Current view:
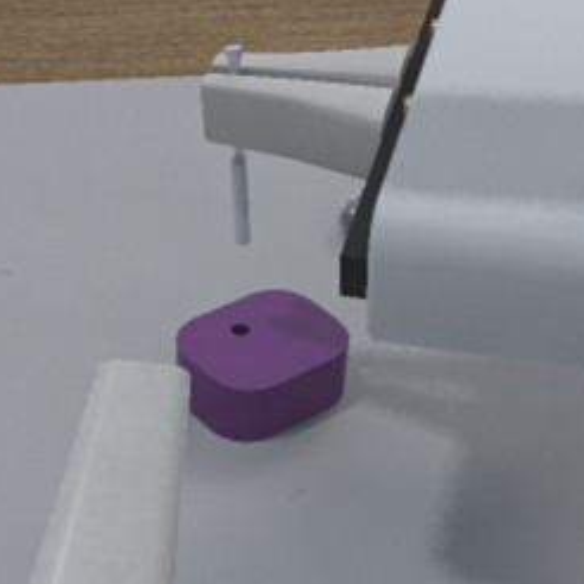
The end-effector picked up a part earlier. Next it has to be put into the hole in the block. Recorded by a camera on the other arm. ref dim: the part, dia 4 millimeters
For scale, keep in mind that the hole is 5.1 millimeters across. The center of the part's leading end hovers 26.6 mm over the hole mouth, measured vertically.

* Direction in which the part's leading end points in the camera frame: [0.08, 0.74, 0.67]

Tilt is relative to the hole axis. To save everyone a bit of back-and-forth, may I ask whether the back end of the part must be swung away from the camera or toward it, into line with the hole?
Away

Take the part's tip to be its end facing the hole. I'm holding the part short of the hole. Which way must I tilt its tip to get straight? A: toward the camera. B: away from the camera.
A
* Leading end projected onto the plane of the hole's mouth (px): (238, 327)
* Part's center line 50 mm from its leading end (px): (233, 60)
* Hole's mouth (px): (240, 329)
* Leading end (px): (242, 242)
